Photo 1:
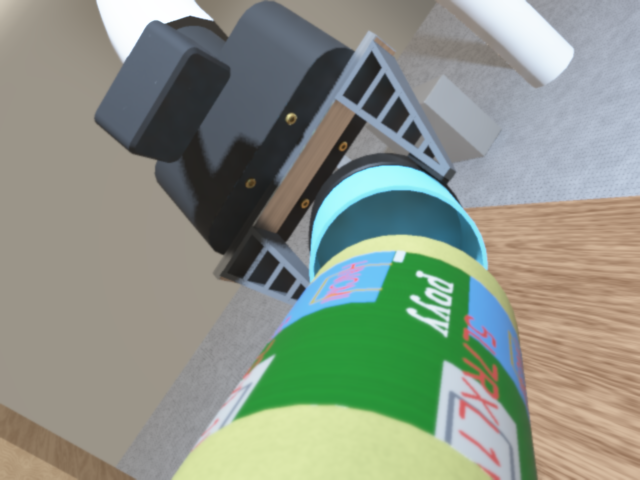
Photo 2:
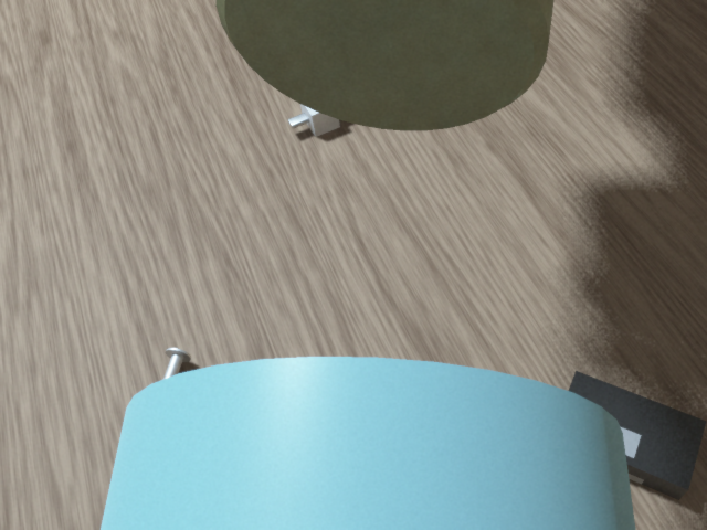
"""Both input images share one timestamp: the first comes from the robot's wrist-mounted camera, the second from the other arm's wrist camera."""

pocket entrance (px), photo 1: (398, 272)
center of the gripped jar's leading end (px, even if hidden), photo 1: (405, 336)
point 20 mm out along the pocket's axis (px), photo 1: (404, 293)
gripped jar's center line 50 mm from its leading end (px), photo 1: (374, 455)
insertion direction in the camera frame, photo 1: [0.01, -0.29, 0.96]
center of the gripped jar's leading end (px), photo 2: (376, 51)
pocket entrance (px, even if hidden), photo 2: (370, 442)
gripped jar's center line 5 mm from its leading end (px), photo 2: (381, 26)
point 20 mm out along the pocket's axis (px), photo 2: (375, 307)
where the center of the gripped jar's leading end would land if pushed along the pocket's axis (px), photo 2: (357, 426)
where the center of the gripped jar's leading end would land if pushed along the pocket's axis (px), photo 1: (383, 257)
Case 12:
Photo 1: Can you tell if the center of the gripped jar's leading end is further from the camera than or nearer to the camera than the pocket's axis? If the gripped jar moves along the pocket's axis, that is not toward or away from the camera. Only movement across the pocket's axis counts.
nearer
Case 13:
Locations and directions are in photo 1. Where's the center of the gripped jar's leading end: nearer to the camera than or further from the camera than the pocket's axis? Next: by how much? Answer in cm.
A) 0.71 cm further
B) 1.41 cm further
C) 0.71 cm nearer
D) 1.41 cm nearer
C
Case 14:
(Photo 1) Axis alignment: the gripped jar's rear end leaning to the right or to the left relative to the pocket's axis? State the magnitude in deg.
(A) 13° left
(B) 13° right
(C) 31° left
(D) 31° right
A
